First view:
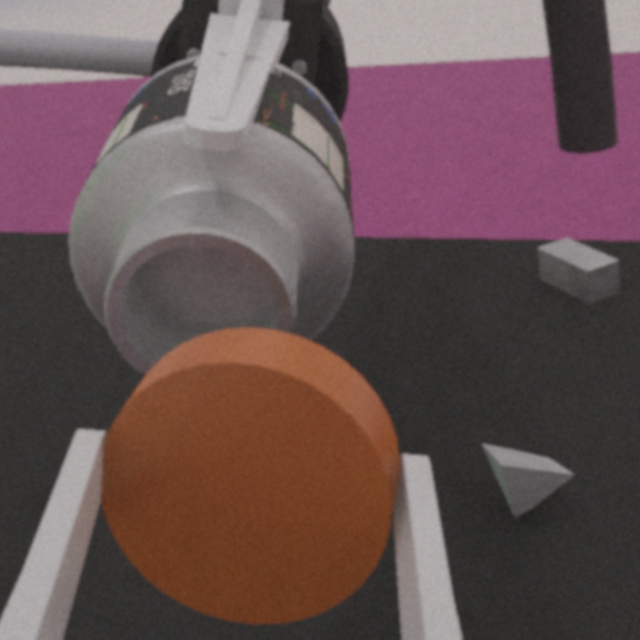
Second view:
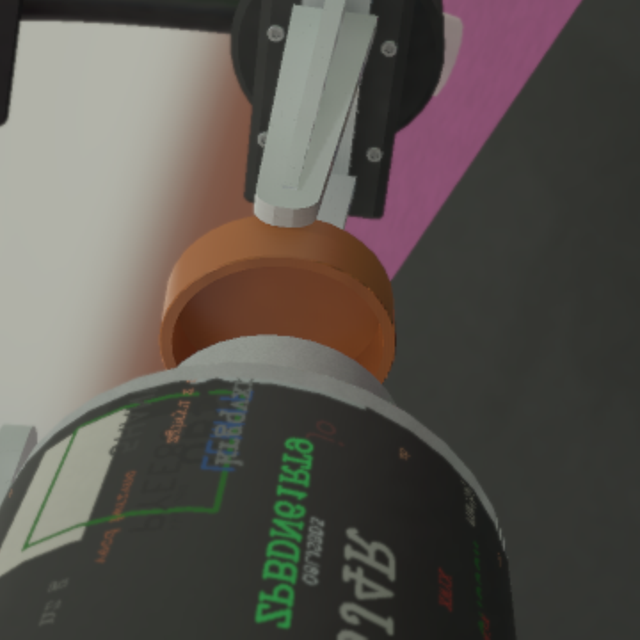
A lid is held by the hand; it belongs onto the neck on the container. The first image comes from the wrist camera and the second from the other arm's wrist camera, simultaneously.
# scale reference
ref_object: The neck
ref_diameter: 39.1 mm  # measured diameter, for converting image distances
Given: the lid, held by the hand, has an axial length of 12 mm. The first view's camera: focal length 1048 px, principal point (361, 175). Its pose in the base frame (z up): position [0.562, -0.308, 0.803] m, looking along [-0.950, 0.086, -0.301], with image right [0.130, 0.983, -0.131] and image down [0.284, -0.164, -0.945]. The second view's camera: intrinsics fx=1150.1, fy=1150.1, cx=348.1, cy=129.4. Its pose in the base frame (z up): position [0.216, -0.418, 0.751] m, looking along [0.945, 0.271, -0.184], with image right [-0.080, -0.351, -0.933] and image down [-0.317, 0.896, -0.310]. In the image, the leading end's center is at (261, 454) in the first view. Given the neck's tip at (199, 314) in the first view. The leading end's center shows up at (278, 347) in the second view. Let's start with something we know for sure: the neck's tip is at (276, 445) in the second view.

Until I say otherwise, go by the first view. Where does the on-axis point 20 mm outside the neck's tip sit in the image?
(187, 370)
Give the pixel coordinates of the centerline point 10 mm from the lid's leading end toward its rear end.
(246, 489)
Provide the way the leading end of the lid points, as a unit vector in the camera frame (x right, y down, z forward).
[0.14, -0.28, 0.95]
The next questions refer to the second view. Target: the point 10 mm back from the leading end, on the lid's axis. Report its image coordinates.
(279, 311)
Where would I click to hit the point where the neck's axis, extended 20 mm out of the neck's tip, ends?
(290, 367)
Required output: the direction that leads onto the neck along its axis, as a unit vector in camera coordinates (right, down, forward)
[-0.06, 0.38, -0.92]
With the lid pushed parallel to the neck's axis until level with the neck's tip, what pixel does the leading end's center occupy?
(242, 520)
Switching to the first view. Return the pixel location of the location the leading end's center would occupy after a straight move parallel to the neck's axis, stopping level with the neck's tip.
(274, 305)
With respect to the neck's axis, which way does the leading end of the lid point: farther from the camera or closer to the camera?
farther
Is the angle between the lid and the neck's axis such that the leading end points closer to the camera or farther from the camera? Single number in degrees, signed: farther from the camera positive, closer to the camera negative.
5
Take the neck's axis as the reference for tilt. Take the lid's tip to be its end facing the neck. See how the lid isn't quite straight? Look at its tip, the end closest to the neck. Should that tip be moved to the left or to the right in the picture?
Left
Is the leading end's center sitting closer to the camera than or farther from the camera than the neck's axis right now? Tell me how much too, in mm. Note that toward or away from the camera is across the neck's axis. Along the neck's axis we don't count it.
closer, 5 mm
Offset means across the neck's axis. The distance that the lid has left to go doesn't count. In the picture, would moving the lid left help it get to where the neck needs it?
Yes
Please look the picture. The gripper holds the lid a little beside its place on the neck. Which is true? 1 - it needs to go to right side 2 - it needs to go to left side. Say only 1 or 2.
2
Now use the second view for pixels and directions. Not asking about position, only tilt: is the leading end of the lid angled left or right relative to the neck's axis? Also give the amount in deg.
right, 6 degrees
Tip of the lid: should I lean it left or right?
Left.
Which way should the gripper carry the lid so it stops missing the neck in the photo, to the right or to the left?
It should carry it to the right.
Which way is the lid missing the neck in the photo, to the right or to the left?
It's missing it to the left.
